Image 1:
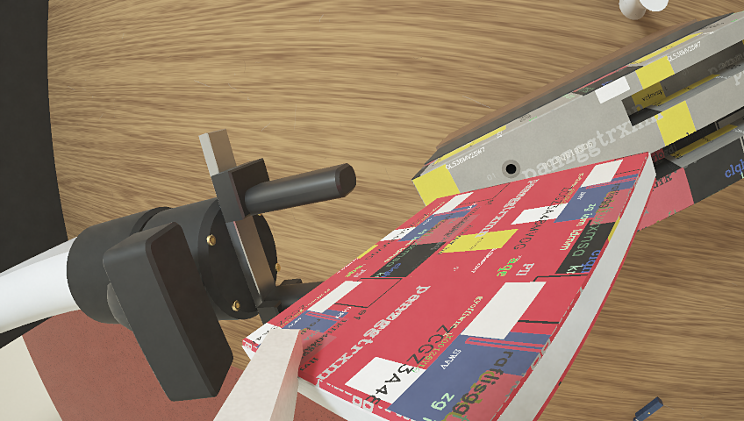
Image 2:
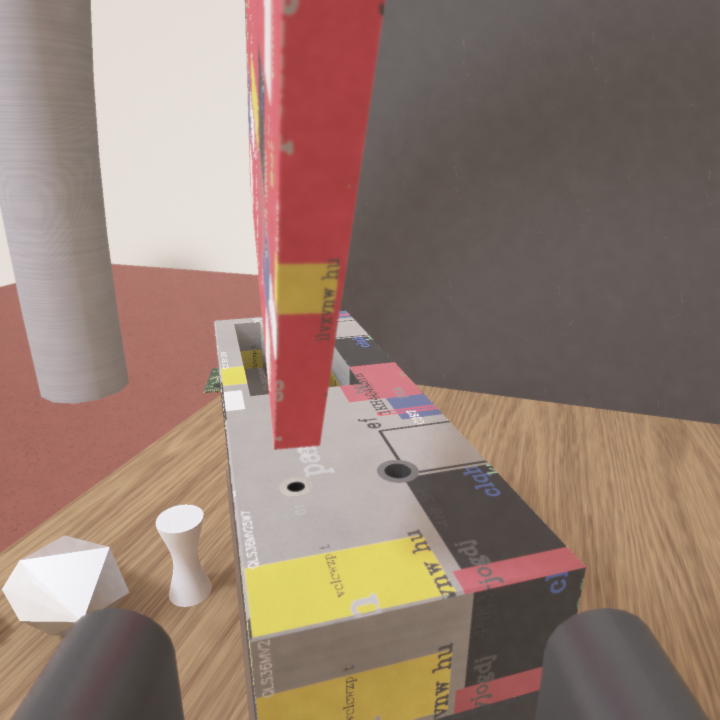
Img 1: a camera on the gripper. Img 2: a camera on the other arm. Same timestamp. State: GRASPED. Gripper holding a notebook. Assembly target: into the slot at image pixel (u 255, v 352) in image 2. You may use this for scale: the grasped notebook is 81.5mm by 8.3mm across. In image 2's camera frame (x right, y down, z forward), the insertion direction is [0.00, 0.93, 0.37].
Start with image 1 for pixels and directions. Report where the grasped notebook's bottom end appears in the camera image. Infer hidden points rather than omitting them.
(532, 188)
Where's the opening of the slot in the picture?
(704, 75)
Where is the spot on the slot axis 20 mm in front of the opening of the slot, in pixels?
(725, 75)
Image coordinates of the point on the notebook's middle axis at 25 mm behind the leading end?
(494, 227)
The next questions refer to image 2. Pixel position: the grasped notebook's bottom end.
(278, 294)
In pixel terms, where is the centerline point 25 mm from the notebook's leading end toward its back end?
(280, 199)
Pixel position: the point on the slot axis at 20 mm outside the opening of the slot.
(252, 305)
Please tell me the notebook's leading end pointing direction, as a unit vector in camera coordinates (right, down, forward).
[-0.13, 0.62, 0.78]
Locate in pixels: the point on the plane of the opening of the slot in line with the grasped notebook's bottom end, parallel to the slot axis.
(288, 471)
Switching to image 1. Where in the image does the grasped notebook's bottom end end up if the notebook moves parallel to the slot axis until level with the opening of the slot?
(525, 160)
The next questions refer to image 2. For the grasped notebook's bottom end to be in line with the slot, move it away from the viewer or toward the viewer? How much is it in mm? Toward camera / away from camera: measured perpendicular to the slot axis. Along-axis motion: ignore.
92.1 mm away
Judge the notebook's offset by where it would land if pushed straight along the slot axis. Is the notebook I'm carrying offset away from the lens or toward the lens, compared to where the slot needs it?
It's offset toward the lens.
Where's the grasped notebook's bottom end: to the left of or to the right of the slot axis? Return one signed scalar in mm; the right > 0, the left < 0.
7.6
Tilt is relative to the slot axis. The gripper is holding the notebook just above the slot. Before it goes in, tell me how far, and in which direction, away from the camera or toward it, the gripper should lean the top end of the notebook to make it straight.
30 degrees, away from the camera
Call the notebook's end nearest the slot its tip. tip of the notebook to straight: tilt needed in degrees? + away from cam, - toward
-30°
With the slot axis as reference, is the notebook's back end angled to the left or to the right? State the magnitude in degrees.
2° right
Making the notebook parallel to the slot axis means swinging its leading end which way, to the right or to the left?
Right
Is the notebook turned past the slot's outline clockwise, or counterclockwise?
clockwise
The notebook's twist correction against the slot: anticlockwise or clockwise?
The twist correction is anticlockwise.
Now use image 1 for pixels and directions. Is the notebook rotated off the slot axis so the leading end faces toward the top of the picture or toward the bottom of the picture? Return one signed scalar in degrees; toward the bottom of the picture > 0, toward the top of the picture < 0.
-19
